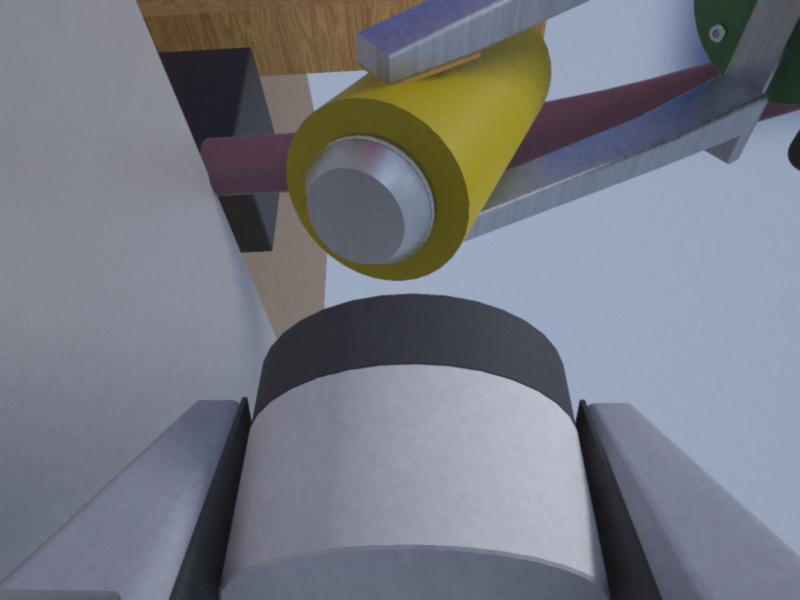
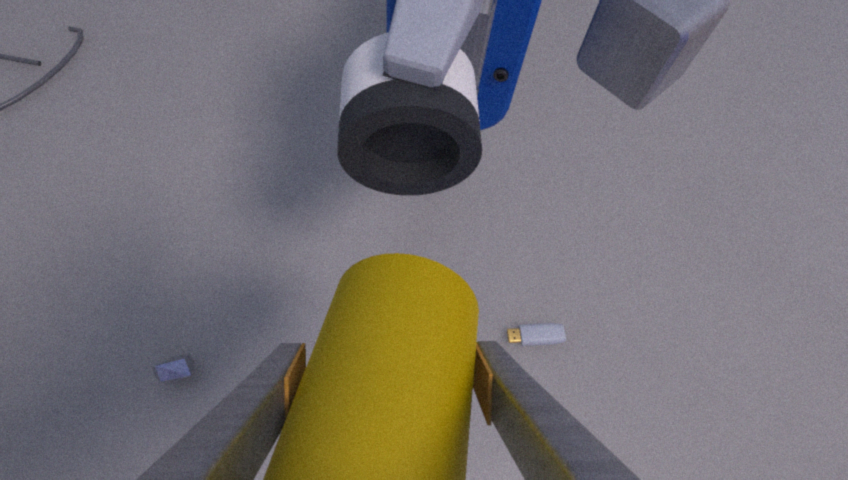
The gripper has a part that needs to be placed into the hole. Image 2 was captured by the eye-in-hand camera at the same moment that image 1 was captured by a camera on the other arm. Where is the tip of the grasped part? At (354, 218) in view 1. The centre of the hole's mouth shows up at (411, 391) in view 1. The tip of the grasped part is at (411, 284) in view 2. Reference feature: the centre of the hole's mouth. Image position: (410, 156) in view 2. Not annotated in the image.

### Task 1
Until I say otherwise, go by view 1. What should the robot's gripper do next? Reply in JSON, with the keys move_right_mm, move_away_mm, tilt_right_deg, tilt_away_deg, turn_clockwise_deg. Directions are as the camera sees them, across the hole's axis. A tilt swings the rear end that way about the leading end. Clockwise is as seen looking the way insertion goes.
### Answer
{"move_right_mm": 8.7, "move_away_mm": -0.2, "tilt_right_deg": -22, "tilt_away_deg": -10, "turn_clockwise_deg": 0}
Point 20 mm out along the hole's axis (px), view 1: (411, 270)
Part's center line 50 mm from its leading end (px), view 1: (453, 109)
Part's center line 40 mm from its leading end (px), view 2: (374, 447)
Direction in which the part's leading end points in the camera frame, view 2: [0.14, -0.64, 0.75]
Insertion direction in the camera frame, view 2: [-0.03, -0.89, 0.46]
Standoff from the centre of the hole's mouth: 30.7 mm
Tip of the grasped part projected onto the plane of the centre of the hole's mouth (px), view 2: (410, 176)
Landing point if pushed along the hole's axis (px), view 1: (339, 389)
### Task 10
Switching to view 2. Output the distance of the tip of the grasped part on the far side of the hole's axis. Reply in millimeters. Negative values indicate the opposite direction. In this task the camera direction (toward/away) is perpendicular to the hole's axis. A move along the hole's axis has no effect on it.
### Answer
+8.7
